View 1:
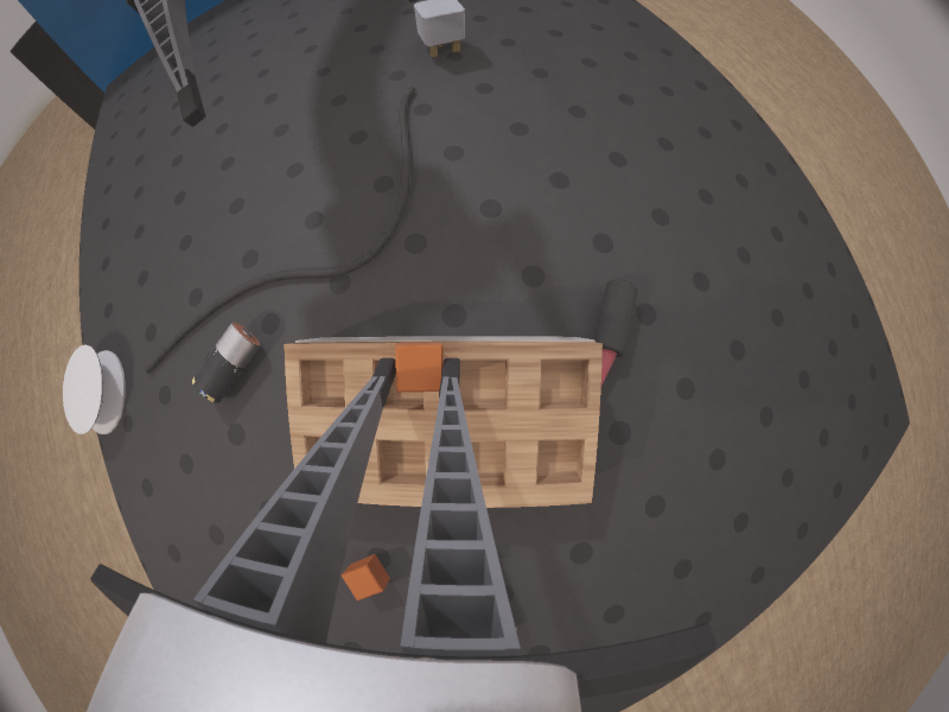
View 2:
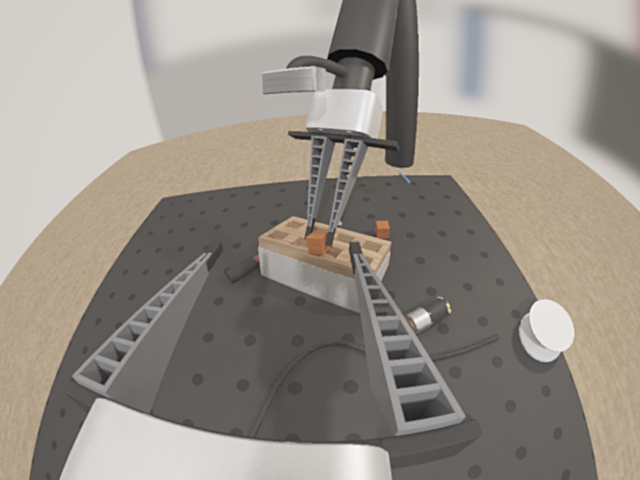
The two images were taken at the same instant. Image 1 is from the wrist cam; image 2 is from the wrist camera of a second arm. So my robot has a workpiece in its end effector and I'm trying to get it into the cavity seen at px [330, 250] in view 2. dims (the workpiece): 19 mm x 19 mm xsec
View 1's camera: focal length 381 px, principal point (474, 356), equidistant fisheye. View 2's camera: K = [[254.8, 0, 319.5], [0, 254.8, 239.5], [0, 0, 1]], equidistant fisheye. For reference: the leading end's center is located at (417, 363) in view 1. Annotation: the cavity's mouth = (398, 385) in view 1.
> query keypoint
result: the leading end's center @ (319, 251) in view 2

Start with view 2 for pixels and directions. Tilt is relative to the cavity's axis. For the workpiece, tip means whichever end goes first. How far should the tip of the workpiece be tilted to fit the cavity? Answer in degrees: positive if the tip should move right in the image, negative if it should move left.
-10°
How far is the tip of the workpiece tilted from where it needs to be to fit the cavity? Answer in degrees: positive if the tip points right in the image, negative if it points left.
+10°
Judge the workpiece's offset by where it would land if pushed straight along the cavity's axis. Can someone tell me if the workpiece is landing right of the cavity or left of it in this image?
It's landing left of it.
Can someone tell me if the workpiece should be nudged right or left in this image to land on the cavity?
It should be nudged right.
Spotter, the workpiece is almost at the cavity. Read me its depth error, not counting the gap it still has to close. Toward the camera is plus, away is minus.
+5 mm
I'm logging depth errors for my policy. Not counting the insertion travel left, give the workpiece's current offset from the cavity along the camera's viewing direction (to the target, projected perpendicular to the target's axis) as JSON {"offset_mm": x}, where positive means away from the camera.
{"offset_mm": -5}
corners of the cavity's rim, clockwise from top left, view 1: (374, 360), (422, 360), (423, 409), (375, 408)
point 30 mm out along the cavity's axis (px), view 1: (383, 397)
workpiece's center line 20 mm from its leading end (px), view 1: (419, 368)
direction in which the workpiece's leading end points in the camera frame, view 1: [-0.19, -0.08, 0.98]
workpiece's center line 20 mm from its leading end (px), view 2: (317, 235)
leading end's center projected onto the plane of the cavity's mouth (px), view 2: (319, 252)
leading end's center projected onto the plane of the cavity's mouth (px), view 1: (417, 362)
